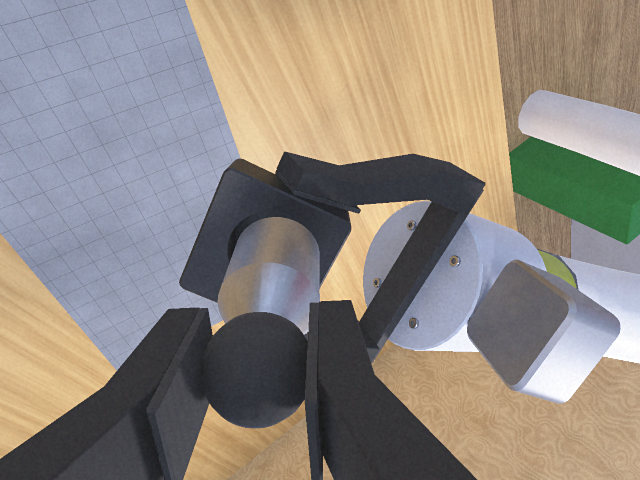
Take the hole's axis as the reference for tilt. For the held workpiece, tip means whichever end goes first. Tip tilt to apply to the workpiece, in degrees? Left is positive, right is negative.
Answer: -2°
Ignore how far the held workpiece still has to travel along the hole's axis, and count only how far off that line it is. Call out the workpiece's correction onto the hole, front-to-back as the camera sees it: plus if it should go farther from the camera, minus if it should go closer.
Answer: +7.1 mm
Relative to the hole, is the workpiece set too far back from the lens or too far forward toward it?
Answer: Too far forward toward the lens, 7.1 mm.
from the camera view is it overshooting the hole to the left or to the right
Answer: to the right
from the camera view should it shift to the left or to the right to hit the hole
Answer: to the left
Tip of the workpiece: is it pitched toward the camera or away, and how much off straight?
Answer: Toward, 6°
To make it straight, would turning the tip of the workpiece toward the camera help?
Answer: No
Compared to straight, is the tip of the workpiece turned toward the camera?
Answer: Yes
